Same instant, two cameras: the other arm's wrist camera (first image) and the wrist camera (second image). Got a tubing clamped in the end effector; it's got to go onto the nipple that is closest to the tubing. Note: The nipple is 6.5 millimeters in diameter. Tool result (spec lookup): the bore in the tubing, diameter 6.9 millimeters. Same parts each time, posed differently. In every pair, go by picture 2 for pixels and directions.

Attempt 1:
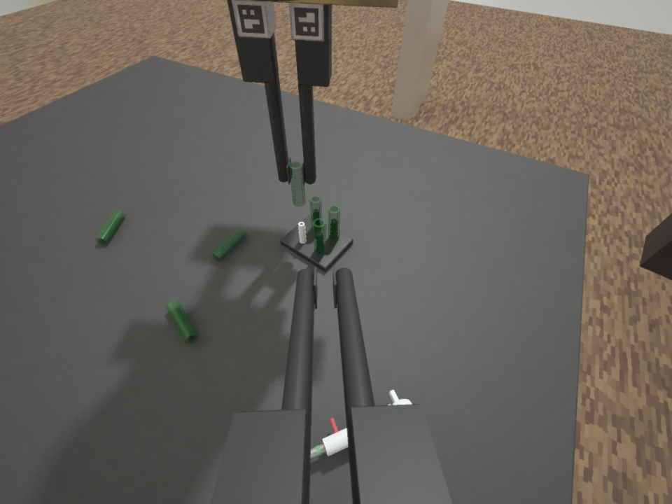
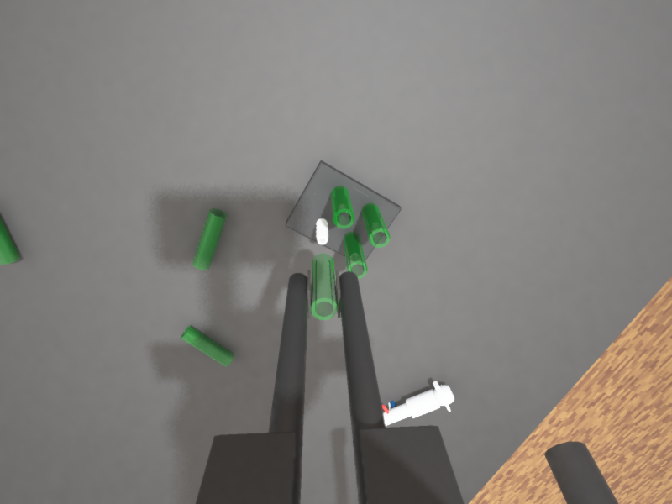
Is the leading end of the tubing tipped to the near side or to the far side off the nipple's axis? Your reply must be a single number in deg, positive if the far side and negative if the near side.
0
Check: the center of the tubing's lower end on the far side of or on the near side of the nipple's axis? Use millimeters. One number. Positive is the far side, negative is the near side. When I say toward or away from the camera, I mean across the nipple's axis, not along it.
0.0
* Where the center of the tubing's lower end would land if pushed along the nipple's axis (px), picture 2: (322, 240)
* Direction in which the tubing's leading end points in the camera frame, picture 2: [-0.04, -0.45, 0.89]
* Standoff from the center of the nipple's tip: 25.1 mm

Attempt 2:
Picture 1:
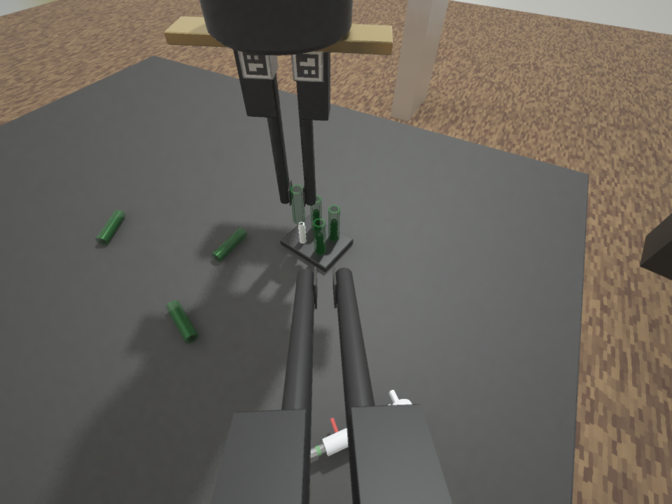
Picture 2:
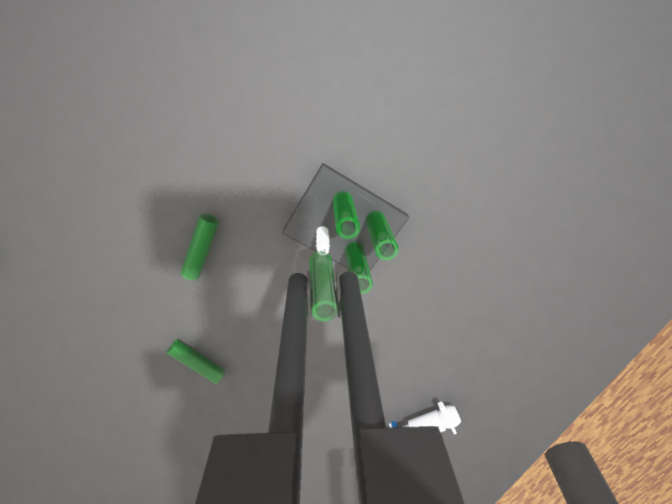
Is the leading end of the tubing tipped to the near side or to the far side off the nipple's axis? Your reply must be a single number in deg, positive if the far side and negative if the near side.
-5
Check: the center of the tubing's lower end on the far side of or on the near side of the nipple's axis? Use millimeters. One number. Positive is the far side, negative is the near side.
1.7
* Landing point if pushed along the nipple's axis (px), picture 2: (320, 254)
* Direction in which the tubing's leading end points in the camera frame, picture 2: [-0.08, -0.51, 0.86]
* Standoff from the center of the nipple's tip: 6.2 mm
